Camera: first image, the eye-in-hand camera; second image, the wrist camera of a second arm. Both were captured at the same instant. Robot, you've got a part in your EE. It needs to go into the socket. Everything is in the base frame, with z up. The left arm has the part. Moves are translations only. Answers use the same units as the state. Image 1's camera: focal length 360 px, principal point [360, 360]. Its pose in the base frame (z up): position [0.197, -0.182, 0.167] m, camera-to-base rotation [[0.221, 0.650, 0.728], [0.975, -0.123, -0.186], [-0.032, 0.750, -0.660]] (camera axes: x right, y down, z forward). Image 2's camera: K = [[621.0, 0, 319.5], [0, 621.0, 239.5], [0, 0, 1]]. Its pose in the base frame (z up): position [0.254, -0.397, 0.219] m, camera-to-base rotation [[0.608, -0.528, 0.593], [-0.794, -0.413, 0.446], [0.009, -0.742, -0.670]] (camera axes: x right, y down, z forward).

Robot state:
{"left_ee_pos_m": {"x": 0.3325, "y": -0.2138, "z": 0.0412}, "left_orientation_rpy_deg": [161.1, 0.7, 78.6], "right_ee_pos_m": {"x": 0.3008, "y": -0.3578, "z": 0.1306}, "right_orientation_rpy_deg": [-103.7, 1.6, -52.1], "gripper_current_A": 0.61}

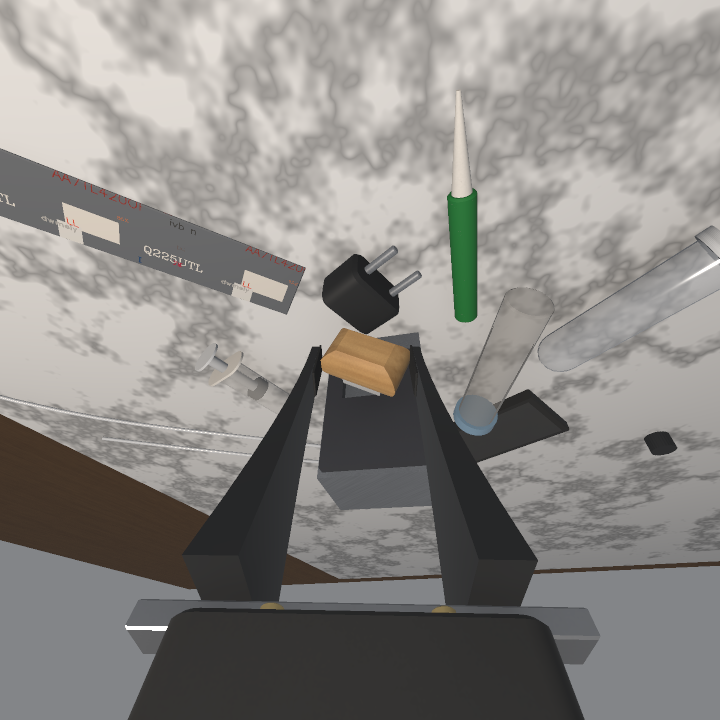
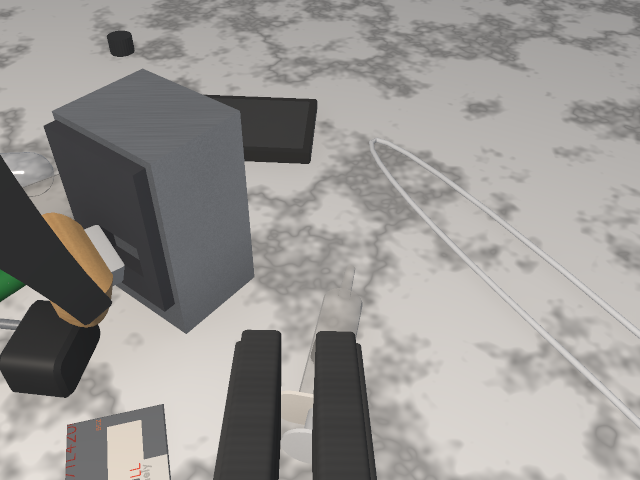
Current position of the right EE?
{"x": 0.3008, "y": -0.3578, "z": 0.1306}
